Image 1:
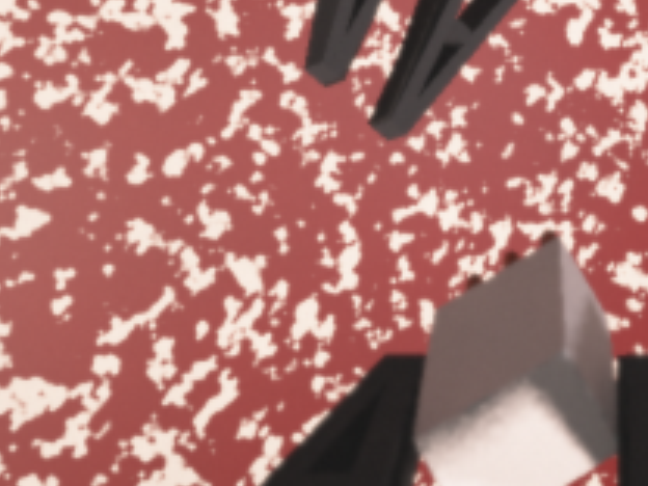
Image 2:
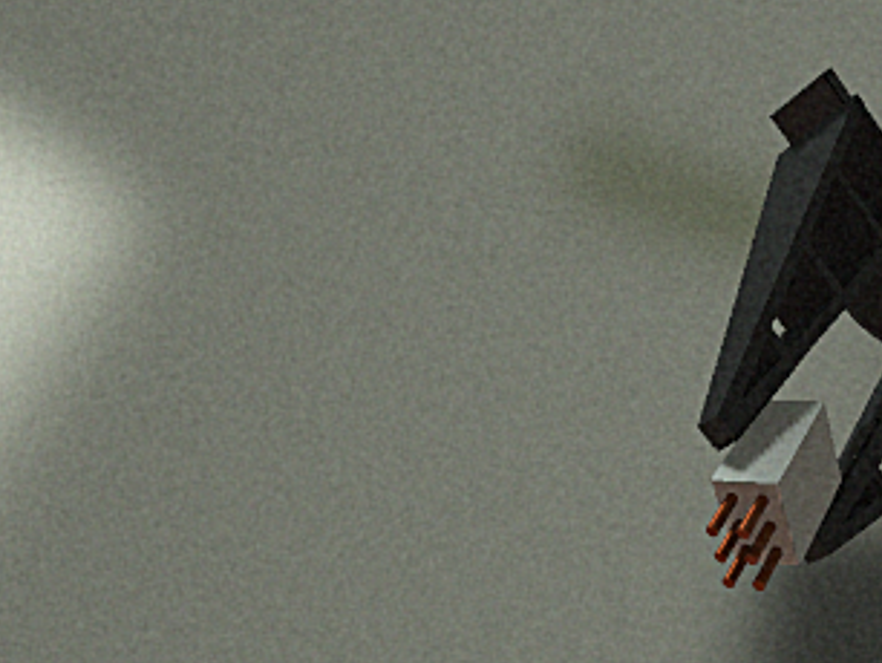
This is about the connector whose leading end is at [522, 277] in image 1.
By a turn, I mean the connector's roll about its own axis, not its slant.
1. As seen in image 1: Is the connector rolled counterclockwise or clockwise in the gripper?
counterclockwise
